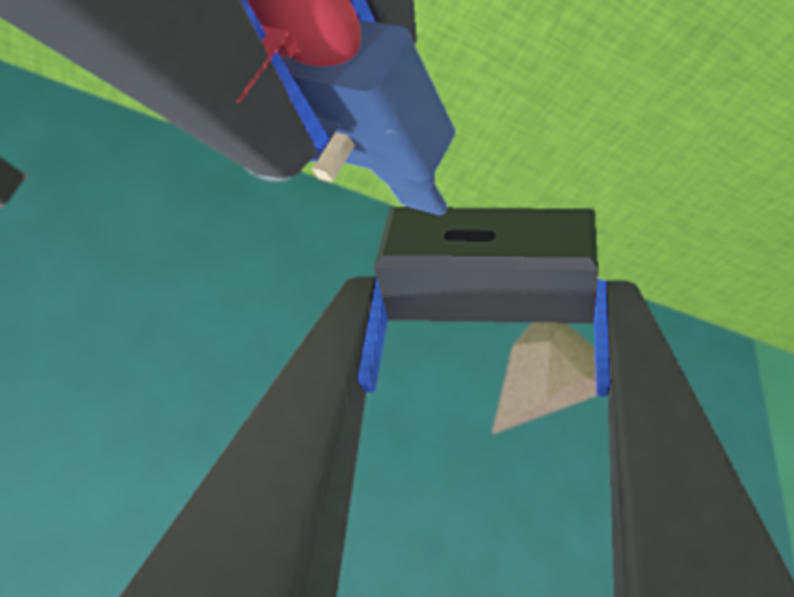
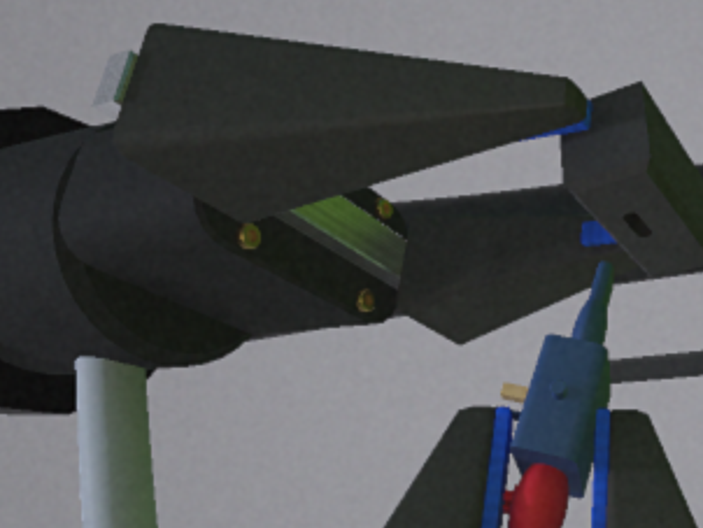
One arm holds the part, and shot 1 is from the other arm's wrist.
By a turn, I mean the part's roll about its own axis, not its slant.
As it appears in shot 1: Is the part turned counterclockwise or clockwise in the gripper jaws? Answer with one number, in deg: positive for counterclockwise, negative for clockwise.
1

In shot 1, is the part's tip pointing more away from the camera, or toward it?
Away

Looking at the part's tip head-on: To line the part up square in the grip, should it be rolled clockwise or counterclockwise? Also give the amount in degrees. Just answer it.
Counterclockwise, 1°
